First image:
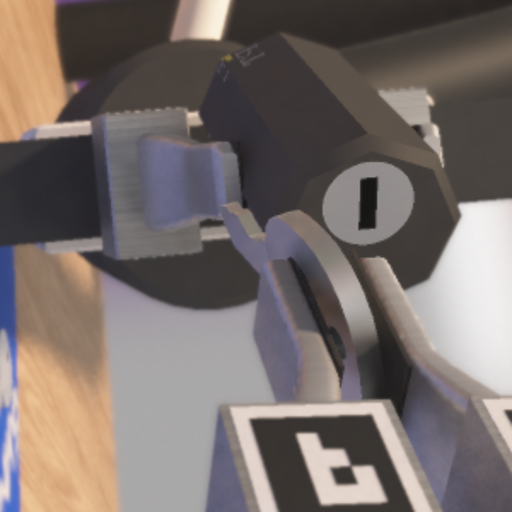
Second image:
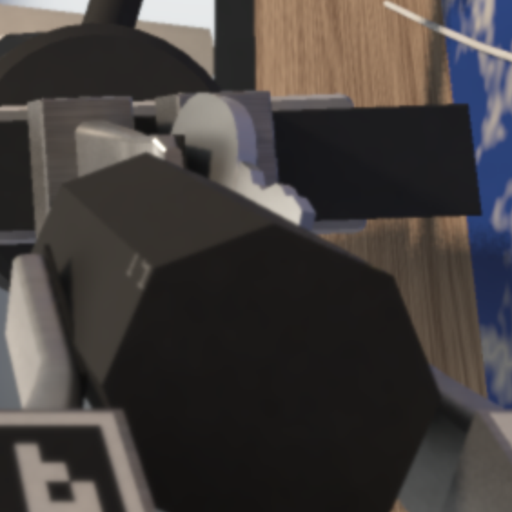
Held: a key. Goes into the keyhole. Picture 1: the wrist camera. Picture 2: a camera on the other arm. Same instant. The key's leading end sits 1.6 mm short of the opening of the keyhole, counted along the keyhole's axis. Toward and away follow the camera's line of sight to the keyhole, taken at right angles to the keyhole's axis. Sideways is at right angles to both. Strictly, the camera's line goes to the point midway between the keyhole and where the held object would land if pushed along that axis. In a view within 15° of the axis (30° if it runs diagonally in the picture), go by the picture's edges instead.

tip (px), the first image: (227, 211)
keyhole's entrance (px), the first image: (368, 203)
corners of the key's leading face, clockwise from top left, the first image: (219, 206), (232, 202), (235, 216), (222, 220)
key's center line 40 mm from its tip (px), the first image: (360, 350)
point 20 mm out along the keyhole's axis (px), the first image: (422, 273)
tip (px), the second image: (306, 220)
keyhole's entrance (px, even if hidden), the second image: (143, 231)
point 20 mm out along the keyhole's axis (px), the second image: (109, 203)
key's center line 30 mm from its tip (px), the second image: (206, 169)
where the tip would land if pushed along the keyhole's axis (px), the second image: (311, 223)
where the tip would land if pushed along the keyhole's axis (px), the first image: (225, 206)
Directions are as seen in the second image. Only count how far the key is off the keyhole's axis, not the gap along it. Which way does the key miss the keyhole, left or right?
right
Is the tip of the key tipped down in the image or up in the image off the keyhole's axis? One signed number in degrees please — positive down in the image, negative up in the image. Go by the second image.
4.1
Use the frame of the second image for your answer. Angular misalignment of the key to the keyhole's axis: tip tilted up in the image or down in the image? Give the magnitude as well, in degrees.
down, 4.1 degrees
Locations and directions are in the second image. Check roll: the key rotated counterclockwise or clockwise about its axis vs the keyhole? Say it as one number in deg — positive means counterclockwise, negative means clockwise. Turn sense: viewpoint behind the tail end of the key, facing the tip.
9.9
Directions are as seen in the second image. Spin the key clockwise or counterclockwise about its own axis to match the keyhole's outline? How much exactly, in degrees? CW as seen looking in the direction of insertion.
clockwise, 9.9 degrees
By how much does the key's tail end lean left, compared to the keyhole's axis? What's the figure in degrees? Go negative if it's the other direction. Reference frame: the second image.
8.1
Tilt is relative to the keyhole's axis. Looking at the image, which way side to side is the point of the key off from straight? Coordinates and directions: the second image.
Right
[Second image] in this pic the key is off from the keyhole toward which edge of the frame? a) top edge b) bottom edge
a
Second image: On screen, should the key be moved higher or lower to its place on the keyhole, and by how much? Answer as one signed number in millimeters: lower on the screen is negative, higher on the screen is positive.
-1.3 mm
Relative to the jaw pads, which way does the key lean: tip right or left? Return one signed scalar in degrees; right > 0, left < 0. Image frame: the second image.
8.7
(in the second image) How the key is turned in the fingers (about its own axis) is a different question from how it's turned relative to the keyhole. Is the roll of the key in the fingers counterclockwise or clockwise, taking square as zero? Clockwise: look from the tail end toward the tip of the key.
counterclockwise
